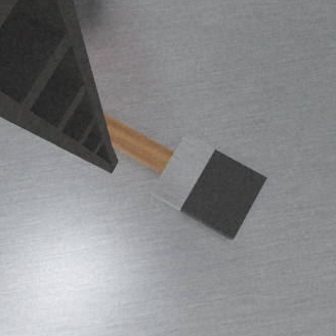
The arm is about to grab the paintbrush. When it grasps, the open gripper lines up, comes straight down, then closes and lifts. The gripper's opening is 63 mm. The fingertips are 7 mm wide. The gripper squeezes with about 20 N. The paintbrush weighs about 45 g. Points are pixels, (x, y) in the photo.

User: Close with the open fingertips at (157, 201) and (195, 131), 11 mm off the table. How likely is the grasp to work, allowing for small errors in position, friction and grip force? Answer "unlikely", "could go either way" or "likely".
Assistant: could go either way
